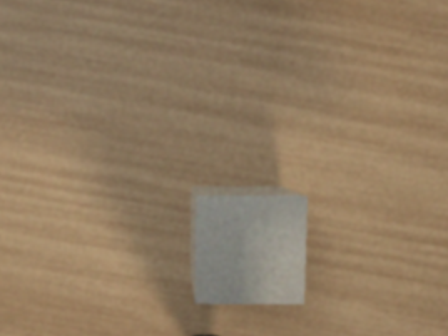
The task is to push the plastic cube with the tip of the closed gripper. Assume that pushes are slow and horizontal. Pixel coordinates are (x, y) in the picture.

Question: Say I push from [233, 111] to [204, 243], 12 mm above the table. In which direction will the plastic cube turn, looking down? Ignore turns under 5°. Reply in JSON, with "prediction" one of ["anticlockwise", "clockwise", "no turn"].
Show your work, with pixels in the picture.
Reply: In the picture, it goes mostly down.
The center of mass is at [242, 240].
The push's line passes left of the center of mass.
Pushing down, left of the center of mass, turns it counterclockwise.
Answer: {"prediction": "anticlockwise"}
